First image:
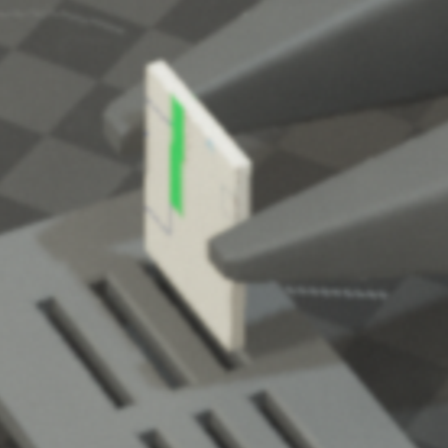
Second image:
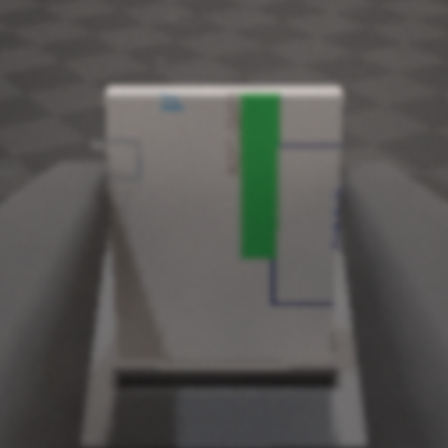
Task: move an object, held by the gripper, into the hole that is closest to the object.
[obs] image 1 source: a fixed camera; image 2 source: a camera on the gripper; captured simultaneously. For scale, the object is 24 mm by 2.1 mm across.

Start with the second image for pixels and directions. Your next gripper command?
It's lined up and straight, so slide it straight in.
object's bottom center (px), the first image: (193, 297)
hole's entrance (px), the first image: (193, 311)
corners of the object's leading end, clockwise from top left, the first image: (145, 249), (159, 244), (242, 346), (229, 351)
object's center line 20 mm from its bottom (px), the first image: (196, 184)
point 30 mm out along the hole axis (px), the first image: (197, 140)
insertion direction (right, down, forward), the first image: [0.00, 0.70, 0.72]
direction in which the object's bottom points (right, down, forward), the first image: [0.00, 0.70, 0.72]
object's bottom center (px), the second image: (223, 357)
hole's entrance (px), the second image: (225, 379)
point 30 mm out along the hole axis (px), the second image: (225, 134)
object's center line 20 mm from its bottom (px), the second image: (223, 197)
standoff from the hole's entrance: 2.8 mm
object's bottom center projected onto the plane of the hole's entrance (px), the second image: (223, 378)
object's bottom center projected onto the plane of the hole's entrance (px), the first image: (193, 312)
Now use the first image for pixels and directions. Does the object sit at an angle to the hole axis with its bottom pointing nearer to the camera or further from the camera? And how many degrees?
0.0°
